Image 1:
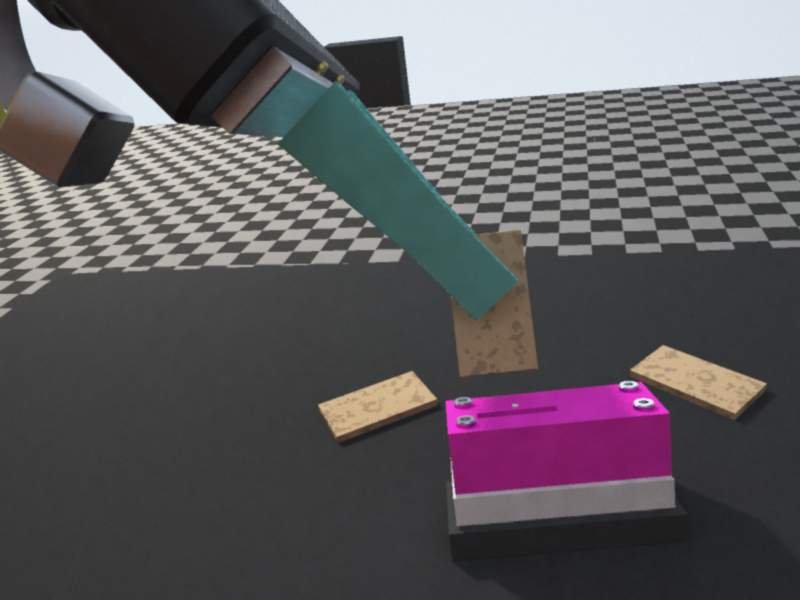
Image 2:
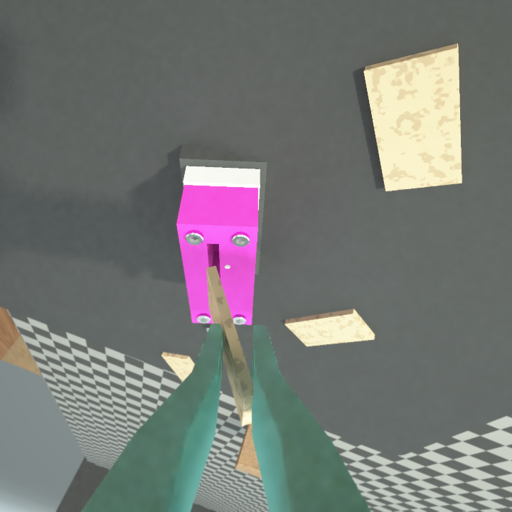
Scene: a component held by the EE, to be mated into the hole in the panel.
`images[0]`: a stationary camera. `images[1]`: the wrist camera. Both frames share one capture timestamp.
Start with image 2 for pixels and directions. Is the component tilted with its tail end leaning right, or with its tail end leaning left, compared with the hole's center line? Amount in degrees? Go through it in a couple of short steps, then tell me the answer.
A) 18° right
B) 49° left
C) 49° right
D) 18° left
Leading end at (212, 287)
30 mm back along its center line: (235, 368)
If it were straight, that would be at (203, 372)
The difference has a component of 32.0 px right
At about 3.43 px/mm, that's 32.0 / 3.43 = 9.3 mm
Its tail end leans asin(9.3 / 30) = 18° that way, so its leading end points left
So: A
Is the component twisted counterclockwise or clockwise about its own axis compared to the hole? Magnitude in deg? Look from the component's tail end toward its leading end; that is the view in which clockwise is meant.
clockwise, 1°
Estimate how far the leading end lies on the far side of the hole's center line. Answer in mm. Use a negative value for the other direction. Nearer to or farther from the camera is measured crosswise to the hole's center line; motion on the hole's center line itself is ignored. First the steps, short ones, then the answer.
Image 2: leading end at (212, 287), hole at (214, 265)
Image 1: leading end at (498, 372), hole at (517, 412)
Let g be the gap along the axis, d the offset away from image 2's camera, and s the offset to the right in image 2
s ≈ 0.0 mm
In image 2 it looks 7.5 mm out along the axis: 0.79 g + 0.61 d = 7.5
In image 1 it looks -4.5 mm across the axis (right is positive): 1.0 d + 0.01 s = -4.5
Solving: g = 13.0 mm, d = -4.5 mm
So: -4.5
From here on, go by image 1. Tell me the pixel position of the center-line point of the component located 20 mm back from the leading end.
(490, 307)
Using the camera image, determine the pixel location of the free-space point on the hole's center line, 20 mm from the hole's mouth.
(511, 349)
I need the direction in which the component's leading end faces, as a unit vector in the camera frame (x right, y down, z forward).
[0.10, 0.99, -0.11]
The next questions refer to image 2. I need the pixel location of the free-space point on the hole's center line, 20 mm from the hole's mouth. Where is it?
(209, 312)
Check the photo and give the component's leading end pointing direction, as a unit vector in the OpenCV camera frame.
[-0.30, -0.74, 0.60]
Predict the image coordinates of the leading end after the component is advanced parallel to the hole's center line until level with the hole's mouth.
(215, 258)
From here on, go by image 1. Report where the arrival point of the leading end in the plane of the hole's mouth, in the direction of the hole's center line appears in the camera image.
(502, 413)
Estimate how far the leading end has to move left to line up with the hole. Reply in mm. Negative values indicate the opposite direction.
-4.5
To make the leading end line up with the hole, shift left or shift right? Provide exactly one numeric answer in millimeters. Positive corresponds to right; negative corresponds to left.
4.5
